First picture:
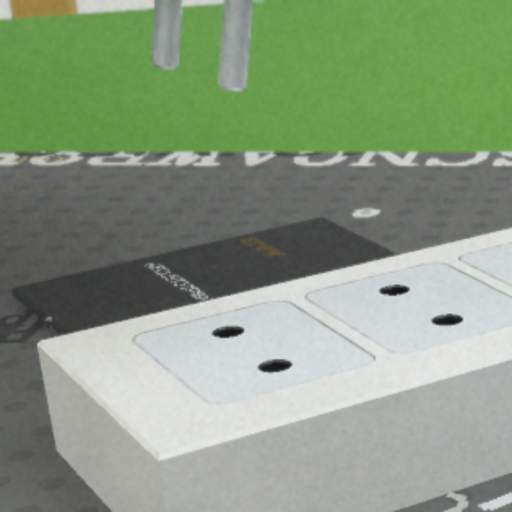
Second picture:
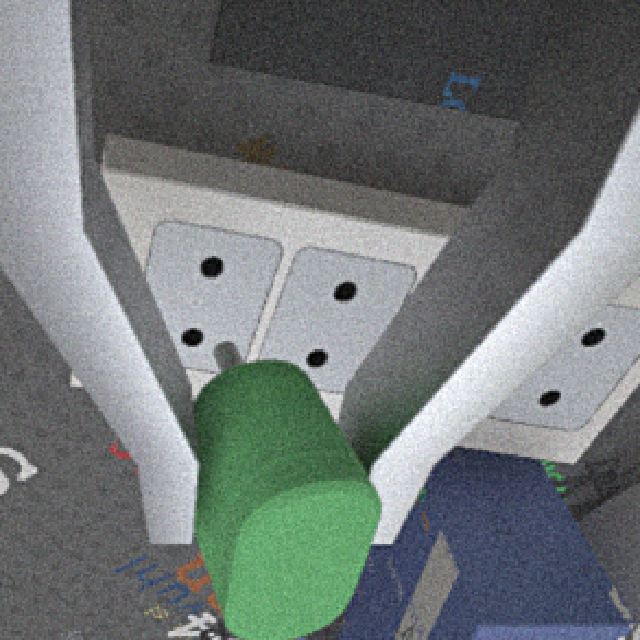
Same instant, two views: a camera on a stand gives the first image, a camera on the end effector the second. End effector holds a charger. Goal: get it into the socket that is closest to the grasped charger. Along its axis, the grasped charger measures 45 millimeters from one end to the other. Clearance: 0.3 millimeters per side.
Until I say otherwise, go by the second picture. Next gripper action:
Tilt the charger's rear end 11 degrees left and 4 degrees toward the camera, pivoting on its tip. Turn it 11 degrees clockwise, as seen from its rear end. Shift the charger 1 mm left and 6 mm away from the camera. Then guide it straight in.

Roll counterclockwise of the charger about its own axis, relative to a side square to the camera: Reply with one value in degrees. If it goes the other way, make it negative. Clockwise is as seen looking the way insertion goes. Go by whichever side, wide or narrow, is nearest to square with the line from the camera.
-23

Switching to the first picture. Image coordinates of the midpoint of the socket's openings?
[250, 348]

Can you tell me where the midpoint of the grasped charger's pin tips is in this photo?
[197, 77]

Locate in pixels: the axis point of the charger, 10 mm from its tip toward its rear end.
[201, 13]

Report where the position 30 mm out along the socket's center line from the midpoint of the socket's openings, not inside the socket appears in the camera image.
[230, 174]

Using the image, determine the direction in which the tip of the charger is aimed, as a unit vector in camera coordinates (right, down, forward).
[-0.14, 0.93, 0.33]

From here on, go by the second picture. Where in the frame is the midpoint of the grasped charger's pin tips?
[219, 390]

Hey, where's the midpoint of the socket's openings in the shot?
[201, 303]

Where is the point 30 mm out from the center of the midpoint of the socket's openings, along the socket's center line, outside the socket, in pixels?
[210, 375]

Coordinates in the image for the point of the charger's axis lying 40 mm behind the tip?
[289, 549]

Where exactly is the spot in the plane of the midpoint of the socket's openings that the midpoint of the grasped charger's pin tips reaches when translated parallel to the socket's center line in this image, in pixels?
[204, 278]

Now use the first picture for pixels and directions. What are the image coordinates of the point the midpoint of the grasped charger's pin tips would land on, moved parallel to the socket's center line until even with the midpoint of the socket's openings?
[230, 338]
